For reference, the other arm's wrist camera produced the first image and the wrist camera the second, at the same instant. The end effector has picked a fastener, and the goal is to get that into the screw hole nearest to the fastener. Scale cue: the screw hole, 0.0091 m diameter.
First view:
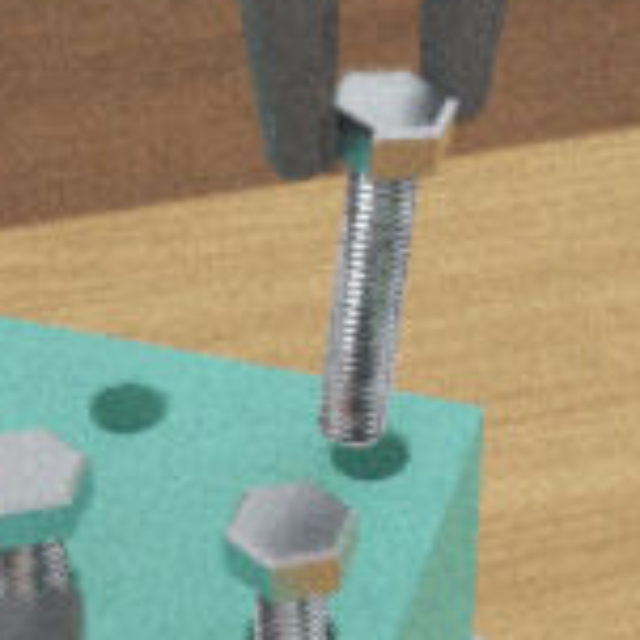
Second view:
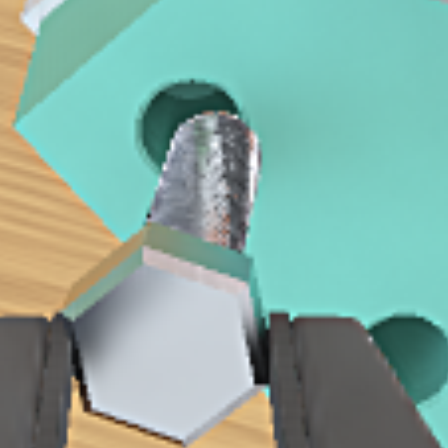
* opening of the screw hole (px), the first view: x=369, y=451
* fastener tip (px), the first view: x=351, y=427
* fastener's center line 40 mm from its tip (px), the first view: x=387, y=132
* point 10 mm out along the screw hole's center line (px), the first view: x=370, y=385
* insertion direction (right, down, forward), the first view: [-0.03, 0.77, 0.64]
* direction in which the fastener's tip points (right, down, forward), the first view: [-0.11, 0.80, 0.59]
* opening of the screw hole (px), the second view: x=192, y=131
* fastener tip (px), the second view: x=216, y=153
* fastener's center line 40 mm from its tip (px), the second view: x=169, y=329
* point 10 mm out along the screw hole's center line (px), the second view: x=193, y=166
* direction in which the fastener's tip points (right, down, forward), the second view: [0.10, -0.29, 0.95]
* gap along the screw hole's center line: 4.1 mm
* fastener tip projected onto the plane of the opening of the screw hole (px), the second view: x=215, y=139
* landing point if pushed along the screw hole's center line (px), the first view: x=350, y=454

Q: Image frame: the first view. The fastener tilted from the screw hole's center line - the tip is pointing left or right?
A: left

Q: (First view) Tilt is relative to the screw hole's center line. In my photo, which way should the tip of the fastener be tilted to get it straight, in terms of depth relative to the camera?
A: Away from the camera

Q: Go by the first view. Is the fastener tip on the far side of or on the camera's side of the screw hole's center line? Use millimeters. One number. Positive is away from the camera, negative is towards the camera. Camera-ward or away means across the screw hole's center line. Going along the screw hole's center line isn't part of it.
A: -0.6
